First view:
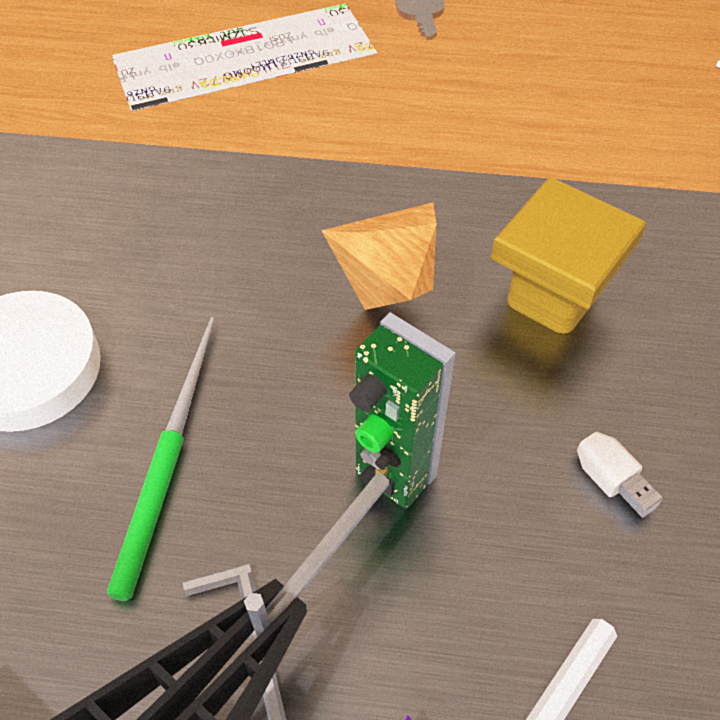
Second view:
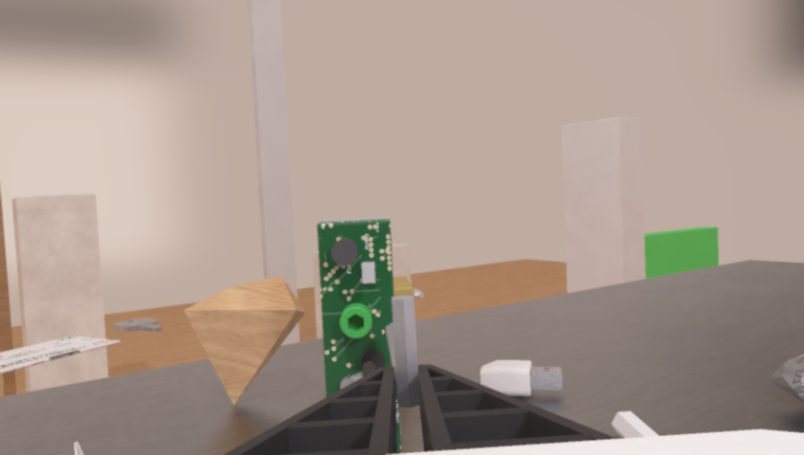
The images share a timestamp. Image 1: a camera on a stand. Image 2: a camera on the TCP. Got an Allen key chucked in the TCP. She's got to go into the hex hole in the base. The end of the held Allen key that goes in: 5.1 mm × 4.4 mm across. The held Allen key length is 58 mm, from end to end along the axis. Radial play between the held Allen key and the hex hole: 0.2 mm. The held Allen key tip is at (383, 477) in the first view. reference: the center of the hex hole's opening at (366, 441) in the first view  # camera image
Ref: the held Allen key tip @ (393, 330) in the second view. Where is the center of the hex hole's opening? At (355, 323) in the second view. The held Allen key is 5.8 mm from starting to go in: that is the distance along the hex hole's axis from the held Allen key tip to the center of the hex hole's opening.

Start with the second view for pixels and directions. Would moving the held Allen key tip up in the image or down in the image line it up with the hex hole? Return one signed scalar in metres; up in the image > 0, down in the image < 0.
0.001

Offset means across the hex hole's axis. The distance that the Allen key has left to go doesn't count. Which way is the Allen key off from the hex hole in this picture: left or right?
right

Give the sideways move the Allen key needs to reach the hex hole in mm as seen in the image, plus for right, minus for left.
-11 mm

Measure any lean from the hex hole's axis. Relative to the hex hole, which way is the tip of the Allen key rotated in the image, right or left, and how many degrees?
Left, 2 degrees
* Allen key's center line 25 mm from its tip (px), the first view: (332, 541)
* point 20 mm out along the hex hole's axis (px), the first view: (324, 488)
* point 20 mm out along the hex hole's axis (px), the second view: (353, 337)
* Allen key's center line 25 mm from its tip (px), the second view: (398, 352)
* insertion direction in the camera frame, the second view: [-0.04, -0.05, 1.00]
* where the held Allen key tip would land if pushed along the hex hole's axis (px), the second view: (392, 326)
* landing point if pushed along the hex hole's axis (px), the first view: (395, 464)

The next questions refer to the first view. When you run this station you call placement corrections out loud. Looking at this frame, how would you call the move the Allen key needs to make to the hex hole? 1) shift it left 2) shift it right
1

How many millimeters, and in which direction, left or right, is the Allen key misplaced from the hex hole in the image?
11 mm, right

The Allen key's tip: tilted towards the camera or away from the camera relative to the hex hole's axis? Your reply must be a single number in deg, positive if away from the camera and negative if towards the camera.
0

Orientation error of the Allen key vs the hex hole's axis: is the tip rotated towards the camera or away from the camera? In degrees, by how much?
0°
